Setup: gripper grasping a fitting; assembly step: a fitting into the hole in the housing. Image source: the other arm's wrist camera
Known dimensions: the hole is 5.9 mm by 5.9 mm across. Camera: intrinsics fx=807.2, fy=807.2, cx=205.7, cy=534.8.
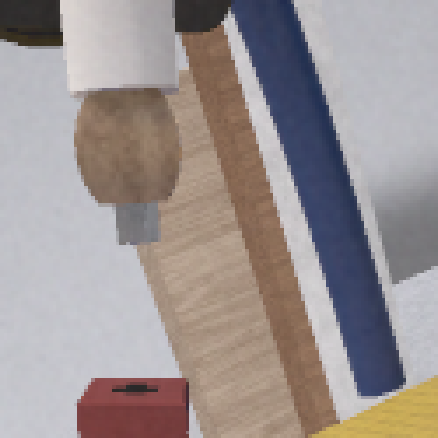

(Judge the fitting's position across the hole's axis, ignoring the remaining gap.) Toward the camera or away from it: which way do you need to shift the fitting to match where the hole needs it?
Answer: Toward

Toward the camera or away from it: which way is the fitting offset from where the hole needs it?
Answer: Away

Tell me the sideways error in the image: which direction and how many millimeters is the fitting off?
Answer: Right, 1.2 mm

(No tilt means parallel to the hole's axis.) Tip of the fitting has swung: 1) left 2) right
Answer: 2

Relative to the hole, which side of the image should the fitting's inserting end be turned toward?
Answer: Left
